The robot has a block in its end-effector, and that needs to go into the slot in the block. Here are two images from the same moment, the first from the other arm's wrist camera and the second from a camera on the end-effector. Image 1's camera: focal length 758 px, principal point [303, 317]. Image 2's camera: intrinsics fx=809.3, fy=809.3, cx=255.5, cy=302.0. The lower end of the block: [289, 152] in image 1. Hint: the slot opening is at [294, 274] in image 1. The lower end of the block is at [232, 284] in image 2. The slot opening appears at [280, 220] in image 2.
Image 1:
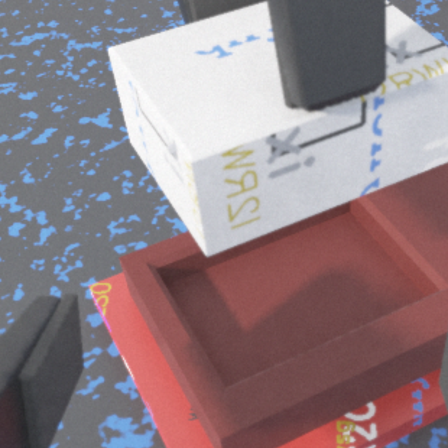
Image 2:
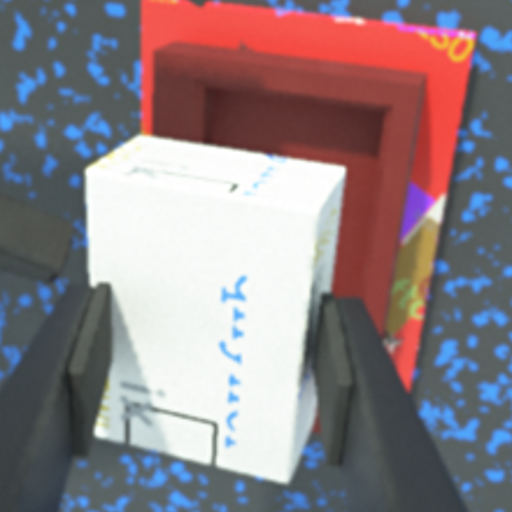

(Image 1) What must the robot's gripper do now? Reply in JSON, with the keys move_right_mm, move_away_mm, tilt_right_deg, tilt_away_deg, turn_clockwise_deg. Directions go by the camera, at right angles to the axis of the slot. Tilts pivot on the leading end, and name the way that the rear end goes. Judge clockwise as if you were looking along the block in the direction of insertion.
{"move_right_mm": -0.1, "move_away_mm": 0.0, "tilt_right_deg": 0, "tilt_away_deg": 0, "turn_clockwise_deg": 0}
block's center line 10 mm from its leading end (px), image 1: [287, 112]
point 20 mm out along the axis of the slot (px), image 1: [291, 213]
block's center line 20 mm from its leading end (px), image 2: [197, 330]
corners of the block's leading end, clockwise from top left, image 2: [143, 139], [341, 170], [312, 415], [143, 376]
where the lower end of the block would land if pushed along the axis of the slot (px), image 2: [280, 220]
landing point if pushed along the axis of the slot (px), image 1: [295, 274]
